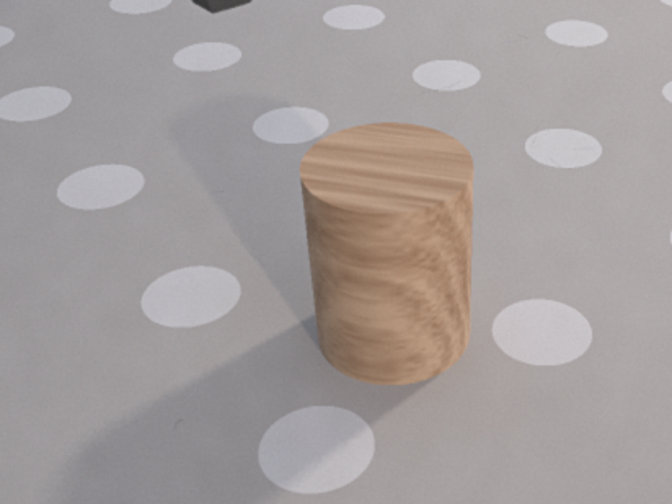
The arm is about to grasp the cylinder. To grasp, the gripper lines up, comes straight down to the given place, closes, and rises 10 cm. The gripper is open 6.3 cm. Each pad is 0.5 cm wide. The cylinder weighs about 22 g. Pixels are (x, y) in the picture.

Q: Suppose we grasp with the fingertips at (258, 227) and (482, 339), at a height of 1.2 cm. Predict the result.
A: It's held firmly, and lifts cleanly.
